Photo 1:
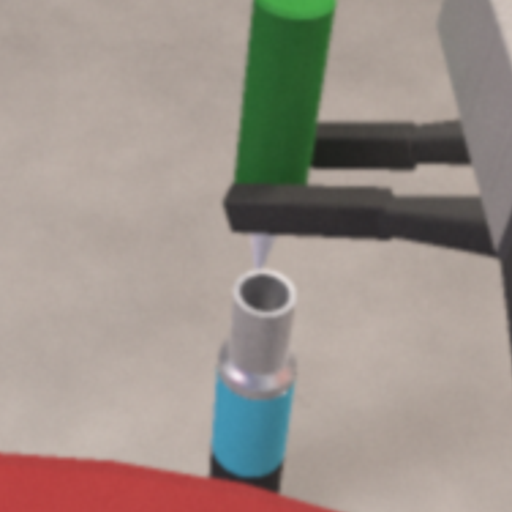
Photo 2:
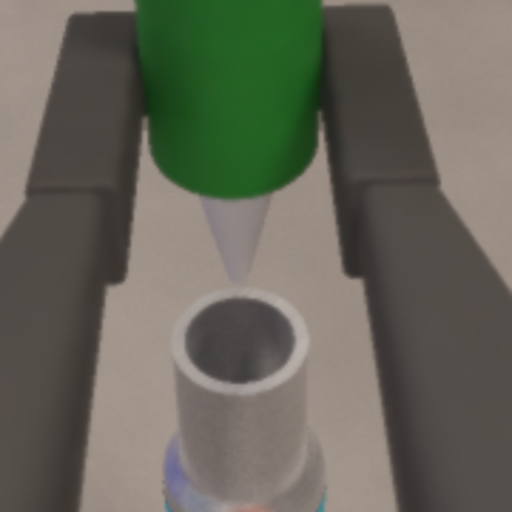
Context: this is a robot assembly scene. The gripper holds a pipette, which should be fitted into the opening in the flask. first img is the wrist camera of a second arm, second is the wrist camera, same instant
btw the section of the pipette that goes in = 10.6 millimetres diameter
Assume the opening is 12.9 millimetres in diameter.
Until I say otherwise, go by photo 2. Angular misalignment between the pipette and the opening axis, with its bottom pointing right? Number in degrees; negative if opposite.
0.1

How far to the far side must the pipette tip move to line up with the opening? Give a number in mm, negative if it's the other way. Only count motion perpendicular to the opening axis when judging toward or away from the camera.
-2.2

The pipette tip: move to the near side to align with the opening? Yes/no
yes

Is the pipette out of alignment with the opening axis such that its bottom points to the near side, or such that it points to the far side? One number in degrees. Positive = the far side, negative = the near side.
1.3

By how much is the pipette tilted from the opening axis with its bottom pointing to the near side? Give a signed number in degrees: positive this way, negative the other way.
-1.3
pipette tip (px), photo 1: (258, 266)
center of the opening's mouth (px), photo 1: (264, 292)
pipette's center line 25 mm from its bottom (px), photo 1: (268, 193)
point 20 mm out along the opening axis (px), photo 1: (270, 235)
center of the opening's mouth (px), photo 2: (239, 339)
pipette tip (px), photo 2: (238, 277)
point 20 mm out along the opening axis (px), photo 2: (236, 220)
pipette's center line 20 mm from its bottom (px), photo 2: (234, 152)
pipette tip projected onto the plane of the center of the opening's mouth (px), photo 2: (240, 325)
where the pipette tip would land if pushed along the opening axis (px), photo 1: (256, 289)

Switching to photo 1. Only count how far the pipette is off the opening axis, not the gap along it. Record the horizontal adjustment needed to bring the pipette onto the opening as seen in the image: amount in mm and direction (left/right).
2.1 mm right

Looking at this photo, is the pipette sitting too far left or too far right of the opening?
It's sitting too far left.
